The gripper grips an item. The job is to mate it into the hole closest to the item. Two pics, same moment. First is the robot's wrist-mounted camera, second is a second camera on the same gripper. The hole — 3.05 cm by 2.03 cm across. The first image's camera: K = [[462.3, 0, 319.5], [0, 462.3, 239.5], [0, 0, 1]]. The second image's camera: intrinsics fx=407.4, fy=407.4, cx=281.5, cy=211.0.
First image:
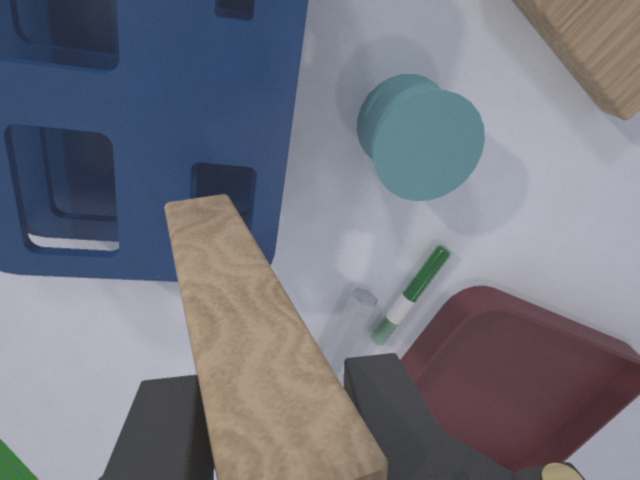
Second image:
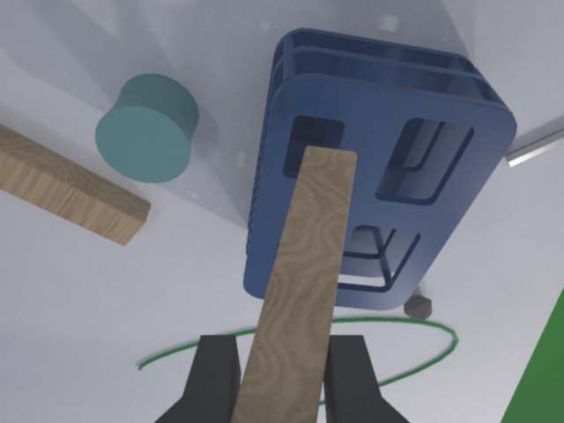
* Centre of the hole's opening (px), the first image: (222, 208)
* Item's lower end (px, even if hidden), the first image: (203, 242)
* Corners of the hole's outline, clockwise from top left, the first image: (190, 161), (258, 167), (249, 250), (188, 246)
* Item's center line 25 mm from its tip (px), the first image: (217, 282)
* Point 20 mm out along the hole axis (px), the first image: (219, 240)
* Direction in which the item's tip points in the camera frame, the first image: [-0.35, -0.39, 0.85]
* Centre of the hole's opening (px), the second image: (312, 150)
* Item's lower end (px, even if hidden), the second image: (328, 175)
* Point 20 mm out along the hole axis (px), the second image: (315, 182)
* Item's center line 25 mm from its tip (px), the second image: (317, 228)
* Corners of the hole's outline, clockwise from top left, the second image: (294, 114), (347, 121), (327, 182), (281, 176)
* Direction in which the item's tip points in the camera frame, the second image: [0.22, -0.75, 0.63]
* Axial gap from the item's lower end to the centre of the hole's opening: 1.8 cm
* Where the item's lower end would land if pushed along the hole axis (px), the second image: (324, 147)
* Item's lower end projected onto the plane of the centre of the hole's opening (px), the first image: (207, 214)
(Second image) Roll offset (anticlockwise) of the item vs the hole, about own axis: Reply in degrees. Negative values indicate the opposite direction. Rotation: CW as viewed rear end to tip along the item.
9
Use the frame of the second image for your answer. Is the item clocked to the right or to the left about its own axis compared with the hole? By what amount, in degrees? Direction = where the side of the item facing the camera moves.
Left, 9°
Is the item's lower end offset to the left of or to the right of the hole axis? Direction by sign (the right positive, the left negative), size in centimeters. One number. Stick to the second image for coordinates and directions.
0.5
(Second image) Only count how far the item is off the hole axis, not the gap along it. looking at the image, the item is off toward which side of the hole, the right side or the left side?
the right side
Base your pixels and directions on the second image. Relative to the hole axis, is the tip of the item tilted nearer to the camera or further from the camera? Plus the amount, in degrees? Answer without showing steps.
Nearer, 4°
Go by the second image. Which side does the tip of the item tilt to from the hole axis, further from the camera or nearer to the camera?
Nearer
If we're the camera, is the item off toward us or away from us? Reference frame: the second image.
toward us
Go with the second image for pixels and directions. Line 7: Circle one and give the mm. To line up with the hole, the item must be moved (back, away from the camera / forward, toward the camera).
Back, away from the camera, 1 mm
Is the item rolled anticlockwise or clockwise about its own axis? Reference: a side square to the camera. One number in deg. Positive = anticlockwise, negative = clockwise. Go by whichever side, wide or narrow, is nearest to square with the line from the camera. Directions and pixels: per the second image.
4
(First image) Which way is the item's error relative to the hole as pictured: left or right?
Left
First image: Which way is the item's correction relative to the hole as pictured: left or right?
Right
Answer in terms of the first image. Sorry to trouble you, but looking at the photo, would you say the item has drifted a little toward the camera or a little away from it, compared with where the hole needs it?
away
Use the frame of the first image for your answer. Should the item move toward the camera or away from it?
toward
